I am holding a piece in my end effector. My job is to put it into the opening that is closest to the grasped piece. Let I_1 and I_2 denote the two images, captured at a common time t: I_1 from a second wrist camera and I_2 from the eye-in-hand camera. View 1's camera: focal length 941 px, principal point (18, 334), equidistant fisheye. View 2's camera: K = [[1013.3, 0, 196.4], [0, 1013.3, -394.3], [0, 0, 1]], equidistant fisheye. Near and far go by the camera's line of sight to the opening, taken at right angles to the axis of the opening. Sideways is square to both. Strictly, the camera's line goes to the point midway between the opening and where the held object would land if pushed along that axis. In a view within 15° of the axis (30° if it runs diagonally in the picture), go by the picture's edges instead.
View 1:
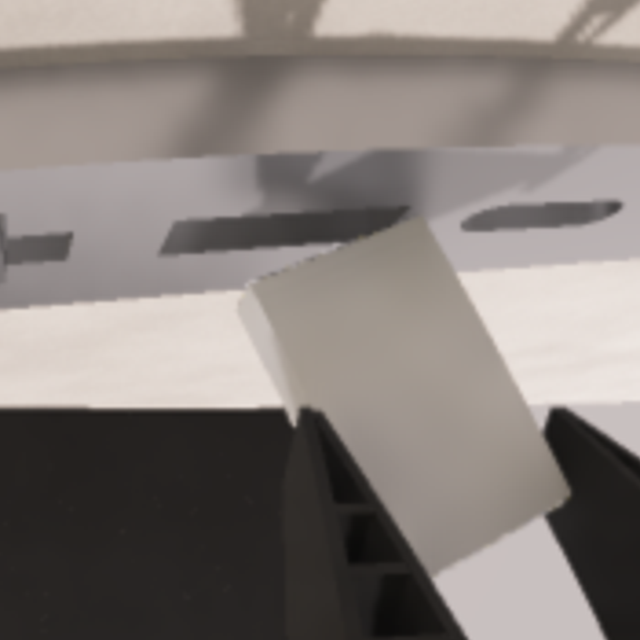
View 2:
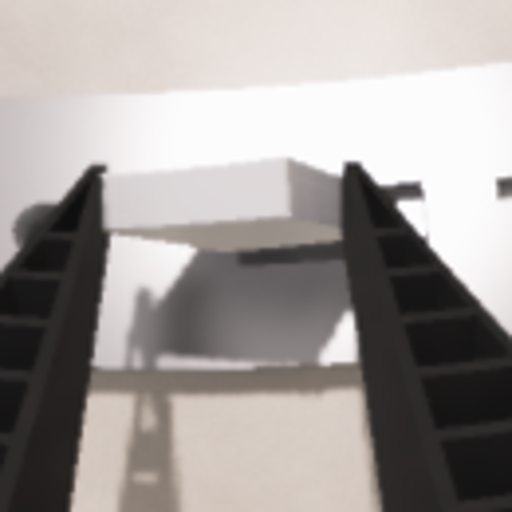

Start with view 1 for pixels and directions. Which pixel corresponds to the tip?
(329, 259)

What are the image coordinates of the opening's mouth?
(283, 231)

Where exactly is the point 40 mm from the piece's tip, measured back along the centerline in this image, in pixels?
(468, 530)

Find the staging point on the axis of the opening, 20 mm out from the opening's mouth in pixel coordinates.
(308, 377)

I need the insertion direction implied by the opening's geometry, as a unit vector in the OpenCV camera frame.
[-0.09, -0.97, 0.24]

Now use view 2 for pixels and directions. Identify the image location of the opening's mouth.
(332, 224)

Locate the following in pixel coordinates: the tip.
(298, 221)

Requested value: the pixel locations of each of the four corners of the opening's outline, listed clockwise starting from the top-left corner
(237, 194), (423, 179), (430, 251), (238, 266)

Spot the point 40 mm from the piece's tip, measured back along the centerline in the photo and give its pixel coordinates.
(199, 198)

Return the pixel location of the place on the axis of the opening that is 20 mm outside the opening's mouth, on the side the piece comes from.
(328, 196)

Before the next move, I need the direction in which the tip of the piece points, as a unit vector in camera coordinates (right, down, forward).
[0.42, 0.59, 0.69]

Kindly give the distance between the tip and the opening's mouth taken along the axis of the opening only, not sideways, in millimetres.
4.5 mm

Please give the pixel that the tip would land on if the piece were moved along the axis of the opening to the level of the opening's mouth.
(299, 227)

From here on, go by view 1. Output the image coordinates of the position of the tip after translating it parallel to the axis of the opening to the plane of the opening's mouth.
(323, 228)

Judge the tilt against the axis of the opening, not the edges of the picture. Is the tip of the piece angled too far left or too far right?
Too far left

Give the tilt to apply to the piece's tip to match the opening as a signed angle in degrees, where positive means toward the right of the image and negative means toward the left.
+18°

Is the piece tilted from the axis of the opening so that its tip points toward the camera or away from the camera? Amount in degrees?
Away, 1°

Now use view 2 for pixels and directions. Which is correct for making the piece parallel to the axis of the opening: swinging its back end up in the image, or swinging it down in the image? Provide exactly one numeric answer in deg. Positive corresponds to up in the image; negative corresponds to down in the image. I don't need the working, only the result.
+7
